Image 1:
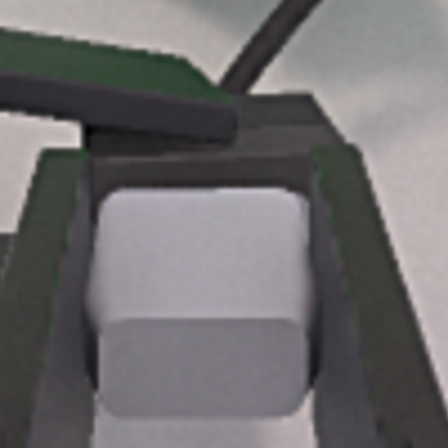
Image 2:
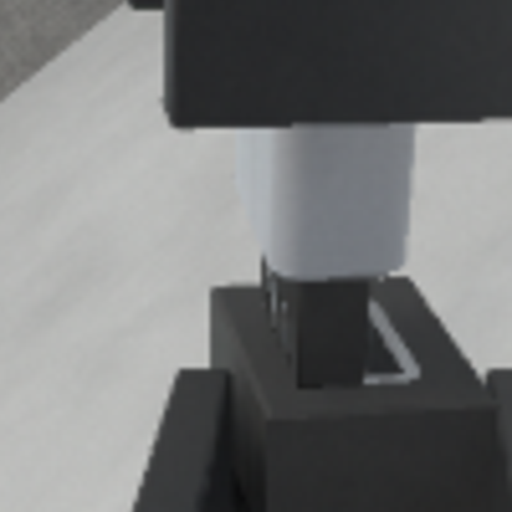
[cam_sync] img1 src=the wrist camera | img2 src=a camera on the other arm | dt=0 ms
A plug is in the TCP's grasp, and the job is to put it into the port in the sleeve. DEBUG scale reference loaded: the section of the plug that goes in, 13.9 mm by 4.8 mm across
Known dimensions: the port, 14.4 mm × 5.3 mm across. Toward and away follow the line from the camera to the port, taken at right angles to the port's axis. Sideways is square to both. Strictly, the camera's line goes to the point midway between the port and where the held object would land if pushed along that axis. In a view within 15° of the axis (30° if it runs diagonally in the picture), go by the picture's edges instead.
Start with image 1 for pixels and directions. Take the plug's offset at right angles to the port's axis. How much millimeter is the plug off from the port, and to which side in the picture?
1.1 mm to the left
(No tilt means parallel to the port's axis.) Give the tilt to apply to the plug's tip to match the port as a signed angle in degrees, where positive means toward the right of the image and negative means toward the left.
-6°
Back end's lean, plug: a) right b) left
b
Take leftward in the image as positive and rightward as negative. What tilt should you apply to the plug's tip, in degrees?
6°
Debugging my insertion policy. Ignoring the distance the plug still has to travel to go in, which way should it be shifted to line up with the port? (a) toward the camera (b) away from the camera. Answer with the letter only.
b
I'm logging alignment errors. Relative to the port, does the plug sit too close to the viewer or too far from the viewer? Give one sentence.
It sits too close to the viewer.
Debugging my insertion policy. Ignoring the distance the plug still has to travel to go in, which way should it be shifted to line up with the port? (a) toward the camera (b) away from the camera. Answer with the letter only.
b
